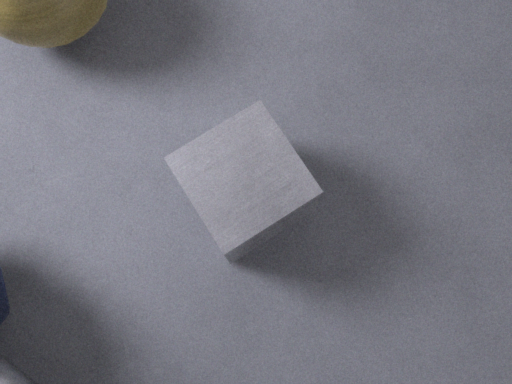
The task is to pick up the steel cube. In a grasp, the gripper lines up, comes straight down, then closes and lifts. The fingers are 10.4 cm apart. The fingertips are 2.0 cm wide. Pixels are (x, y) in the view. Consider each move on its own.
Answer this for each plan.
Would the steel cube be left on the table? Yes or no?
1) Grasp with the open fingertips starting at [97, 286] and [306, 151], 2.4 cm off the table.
No
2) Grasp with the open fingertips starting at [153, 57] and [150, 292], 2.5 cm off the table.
Yes
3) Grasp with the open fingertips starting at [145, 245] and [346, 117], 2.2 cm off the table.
No
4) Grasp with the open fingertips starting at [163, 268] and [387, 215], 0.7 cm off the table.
Yes
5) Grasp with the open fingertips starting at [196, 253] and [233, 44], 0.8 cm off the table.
Yes
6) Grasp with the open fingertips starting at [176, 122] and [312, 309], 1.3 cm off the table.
No
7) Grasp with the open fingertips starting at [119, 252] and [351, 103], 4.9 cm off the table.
Yes
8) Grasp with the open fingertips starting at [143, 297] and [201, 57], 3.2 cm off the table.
Yes
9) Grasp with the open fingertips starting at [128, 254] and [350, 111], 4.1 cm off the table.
No
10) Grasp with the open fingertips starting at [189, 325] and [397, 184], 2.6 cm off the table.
Yes
